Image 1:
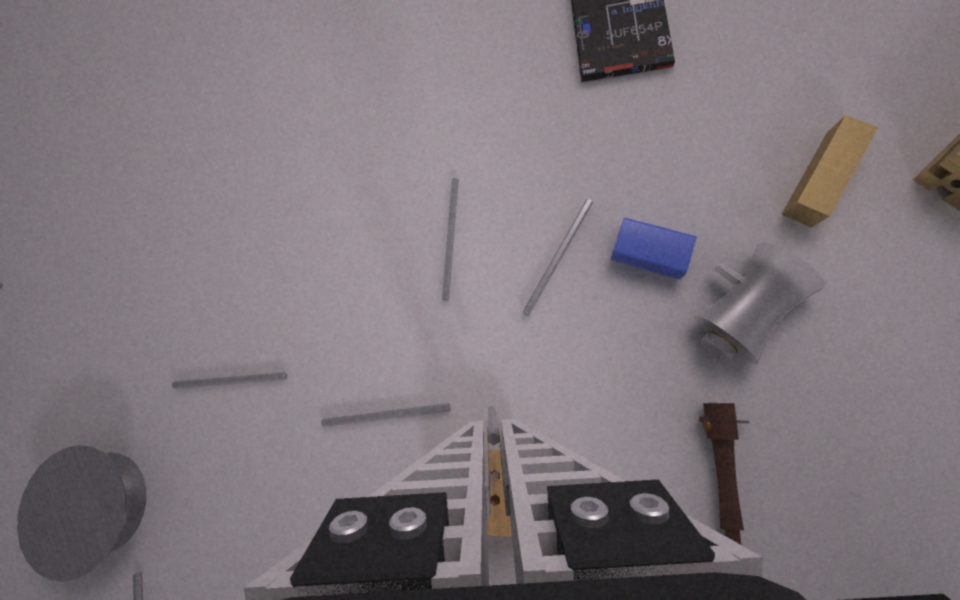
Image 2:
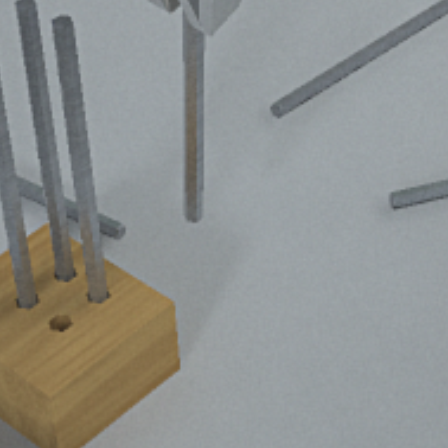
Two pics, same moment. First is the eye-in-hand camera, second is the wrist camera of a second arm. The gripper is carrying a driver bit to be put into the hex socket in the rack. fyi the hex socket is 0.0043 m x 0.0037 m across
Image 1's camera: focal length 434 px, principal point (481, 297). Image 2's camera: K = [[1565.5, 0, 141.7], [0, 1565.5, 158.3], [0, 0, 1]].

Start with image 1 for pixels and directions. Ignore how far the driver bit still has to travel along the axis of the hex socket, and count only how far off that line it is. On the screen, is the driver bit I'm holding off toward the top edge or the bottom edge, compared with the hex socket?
top

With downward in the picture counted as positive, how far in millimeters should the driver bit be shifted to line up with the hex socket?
+33.2 mm

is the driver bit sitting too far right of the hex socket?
no

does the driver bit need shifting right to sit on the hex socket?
yes

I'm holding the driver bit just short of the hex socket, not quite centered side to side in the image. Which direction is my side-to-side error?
Leftward.

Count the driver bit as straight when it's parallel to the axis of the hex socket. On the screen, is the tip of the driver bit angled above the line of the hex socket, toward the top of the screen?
Yes

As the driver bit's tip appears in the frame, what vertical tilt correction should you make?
Tip tilted down

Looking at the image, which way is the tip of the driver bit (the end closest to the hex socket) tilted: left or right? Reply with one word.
left

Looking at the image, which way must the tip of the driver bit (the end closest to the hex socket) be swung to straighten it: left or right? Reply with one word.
right
